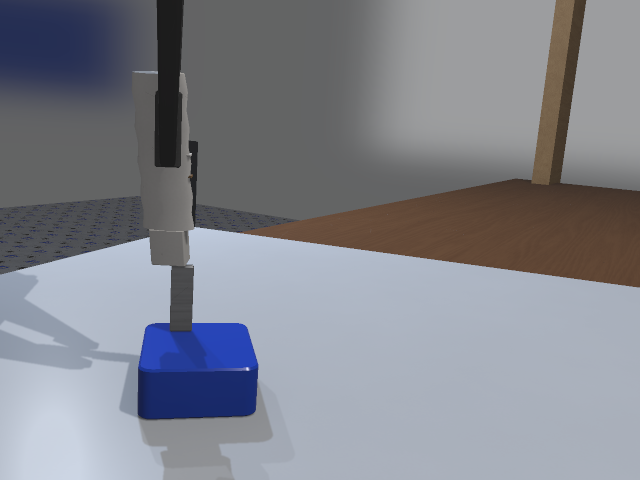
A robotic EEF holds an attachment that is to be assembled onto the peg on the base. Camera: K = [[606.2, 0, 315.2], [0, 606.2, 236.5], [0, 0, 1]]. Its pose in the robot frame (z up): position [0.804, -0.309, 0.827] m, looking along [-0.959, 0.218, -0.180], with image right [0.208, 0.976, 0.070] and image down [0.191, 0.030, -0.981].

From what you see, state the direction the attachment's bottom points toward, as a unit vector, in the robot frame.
[-0.19, 0.08, -0.98]

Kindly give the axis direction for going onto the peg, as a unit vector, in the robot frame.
[0.00, 0.00, -1.00]

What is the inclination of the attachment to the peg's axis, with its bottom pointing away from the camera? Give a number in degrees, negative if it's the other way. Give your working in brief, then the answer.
If it were straight, the attachment would be seen about 77° from end-on
It's seen about 66° from end-on
Its tail end leans 77 - 66 = 11° closer to the camera, so its bottom points farther from the camera
Answer: 11

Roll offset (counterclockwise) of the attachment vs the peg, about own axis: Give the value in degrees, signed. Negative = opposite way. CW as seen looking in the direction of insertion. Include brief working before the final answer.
Across its bottom, its midline runs from [154, 260] to [187, 262]
Matched to the peg, that would run from [153, 262] to [188, 260]
So it's rolled about 15° clockwise
Answer: -15

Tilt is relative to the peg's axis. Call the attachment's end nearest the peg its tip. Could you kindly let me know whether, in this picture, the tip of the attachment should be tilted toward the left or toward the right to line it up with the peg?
The tip should be tilted toward the left.

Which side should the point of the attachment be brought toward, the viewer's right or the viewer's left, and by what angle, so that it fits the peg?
The viewer's left, 5°

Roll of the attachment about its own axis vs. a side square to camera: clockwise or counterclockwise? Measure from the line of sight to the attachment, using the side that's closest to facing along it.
Clockwise

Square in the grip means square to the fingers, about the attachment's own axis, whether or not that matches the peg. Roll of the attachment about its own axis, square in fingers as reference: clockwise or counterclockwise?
Clockwise
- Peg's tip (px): [182, 264]
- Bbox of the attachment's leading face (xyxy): [151, 256, 190, 267]
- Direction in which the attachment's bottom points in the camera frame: [-0.03, 0.93, 0.38]
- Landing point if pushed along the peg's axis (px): [170, 264]
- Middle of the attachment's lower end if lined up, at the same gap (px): [182, 262]
